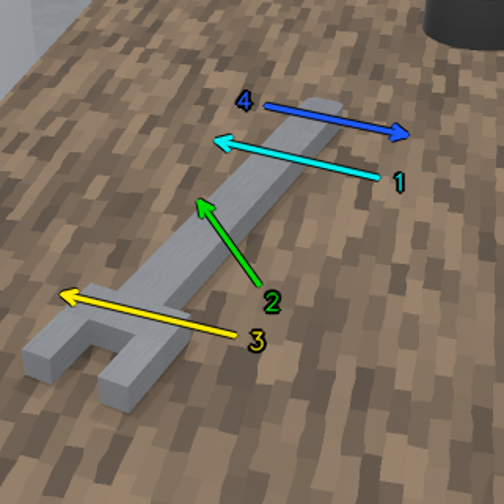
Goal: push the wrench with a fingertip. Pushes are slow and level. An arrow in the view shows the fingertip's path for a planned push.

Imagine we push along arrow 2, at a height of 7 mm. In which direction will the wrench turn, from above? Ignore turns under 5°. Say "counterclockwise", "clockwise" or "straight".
straight
